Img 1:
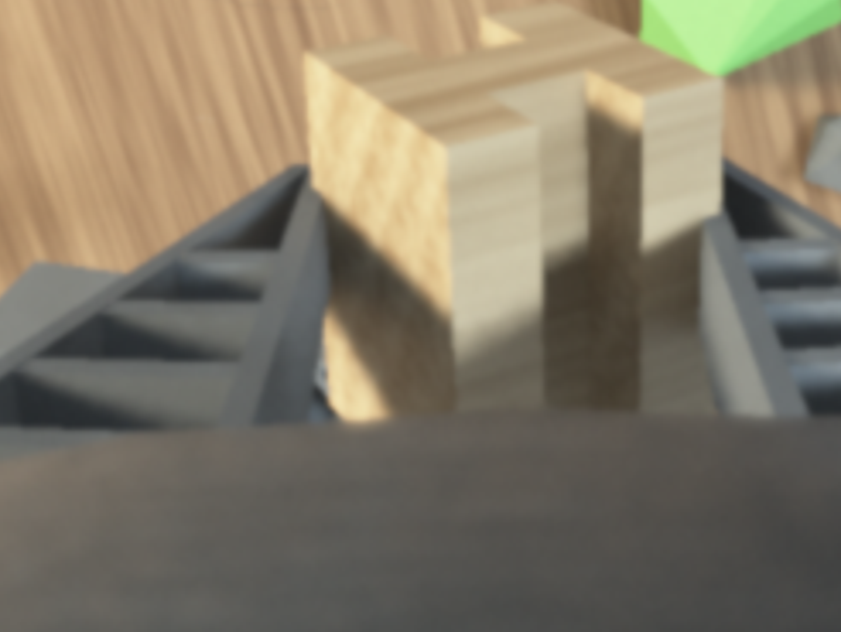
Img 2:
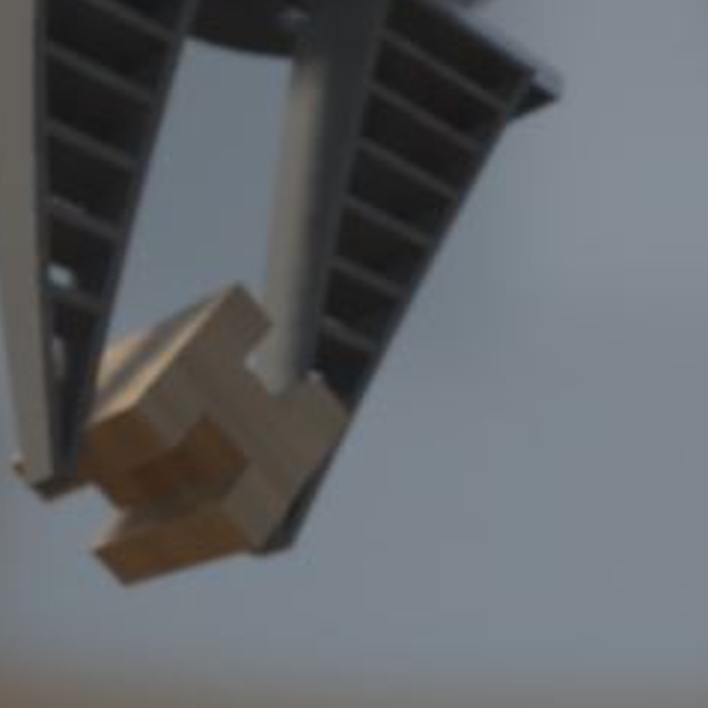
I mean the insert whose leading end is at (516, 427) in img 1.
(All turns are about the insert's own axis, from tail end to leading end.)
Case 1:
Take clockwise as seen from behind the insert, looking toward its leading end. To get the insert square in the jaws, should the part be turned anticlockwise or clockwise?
Clockwise
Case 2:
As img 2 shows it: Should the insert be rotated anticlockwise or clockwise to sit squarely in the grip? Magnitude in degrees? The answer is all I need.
30° anticlockwise
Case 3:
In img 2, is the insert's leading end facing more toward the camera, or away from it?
Toward
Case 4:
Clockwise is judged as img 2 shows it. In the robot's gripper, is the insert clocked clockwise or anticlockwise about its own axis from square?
Clockwise
